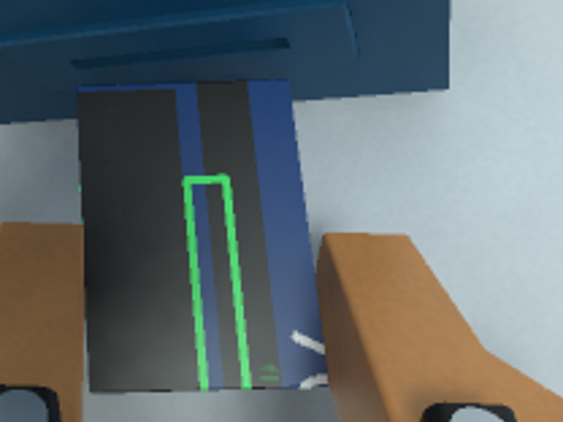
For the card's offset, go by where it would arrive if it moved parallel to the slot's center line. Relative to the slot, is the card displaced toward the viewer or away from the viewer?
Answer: Away from the viewer
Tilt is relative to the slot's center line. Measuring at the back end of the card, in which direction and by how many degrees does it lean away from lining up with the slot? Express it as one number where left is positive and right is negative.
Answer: -4°
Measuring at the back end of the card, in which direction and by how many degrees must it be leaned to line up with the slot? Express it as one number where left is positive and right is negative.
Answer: +4°
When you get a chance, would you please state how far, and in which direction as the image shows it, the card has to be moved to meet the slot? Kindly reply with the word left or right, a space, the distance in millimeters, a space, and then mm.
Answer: left 0.6 mm
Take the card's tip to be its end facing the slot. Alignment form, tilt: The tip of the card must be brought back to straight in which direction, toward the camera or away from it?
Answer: The tip must be brought back 5° away from the camera.
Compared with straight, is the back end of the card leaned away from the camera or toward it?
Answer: Away from the camera
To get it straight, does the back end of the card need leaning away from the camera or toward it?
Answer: Toward the camera
